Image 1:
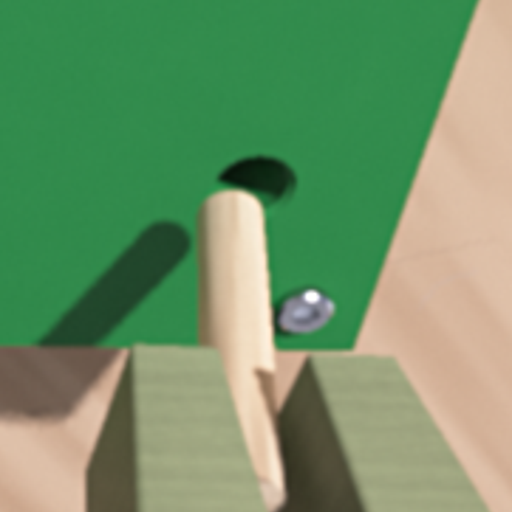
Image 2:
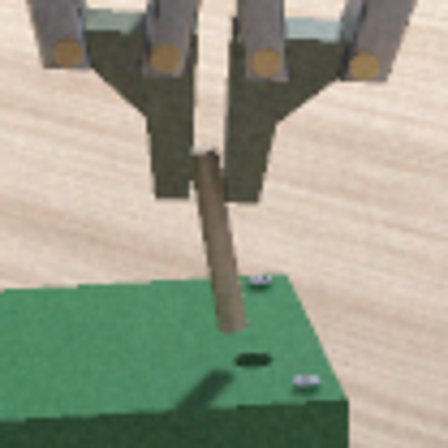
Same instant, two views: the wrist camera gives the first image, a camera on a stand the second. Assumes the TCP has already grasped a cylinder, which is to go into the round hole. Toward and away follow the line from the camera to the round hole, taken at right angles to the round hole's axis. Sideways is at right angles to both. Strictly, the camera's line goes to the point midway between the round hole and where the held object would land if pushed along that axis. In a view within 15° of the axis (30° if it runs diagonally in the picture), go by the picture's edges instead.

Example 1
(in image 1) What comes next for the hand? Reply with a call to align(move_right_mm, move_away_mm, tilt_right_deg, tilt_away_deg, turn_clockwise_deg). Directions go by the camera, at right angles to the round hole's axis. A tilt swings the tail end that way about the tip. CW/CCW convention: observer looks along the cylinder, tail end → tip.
align(2.1, 2.2, 6, 6, 0)
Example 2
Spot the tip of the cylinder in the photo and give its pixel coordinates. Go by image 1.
(229, 217)
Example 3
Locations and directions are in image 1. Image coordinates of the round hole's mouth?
(252, 189)
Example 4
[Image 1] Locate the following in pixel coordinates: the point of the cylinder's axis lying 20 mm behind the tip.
(237, 389)
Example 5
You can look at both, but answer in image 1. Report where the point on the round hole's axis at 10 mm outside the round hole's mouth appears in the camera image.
(274, 271)
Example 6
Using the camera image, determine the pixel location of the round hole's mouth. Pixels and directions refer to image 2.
(252, 360)
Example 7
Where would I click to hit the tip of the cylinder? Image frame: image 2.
(233, 328)
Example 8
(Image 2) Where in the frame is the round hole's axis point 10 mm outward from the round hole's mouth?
(251, 301)
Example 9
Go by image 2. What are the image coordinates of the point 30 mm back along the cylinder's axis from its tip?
(202, 150)
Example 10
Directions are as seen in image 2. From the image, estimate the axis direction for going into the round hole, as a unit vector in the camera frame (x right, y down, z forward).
[0.04, 0.97, 0.25]
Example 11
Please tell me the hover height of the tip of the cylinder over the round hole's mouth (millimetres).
5 mm
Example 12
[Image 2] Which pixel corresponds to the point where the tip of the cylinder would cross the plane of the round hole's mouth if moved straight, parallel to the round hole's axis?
(233, 358)
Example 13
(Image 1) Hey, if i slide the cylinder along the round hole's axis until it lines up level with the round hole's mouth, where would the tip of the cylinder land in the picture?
(218, 176)
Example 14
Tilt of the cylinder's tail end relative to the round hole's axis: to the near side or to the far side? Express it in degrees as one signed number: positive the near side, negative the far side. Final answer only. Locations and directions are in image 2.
-2
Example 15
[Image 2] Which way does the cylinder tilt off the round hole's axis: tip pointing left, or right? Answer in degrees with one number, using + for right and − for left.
+8
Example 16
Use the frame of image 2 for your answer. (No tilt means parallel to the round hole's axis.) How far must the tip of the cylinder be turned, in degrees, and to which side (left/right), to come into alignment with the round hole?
8 degrees, left
